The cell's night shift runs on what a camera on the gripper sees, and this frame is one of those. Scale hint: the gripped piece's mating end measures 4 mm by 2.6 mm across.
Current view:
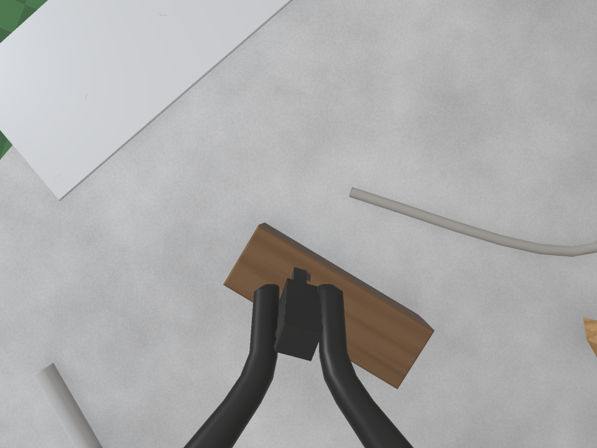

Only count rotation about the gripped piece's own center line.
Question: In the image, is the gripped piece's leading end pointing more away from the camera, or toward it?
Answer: away

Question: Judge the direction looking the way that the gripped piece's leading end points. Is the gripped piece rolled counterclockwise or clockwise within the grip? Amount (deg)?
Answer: clockwise, 17 deg

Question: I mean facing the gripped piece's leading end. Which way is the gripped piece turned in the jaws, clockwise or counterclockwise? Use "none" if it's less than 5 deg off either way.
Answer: counterclockwise

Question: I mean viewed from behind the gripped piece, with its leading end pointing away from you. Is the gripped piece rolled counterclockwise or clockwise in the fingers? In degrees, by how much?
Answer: clockwise, 17 deg
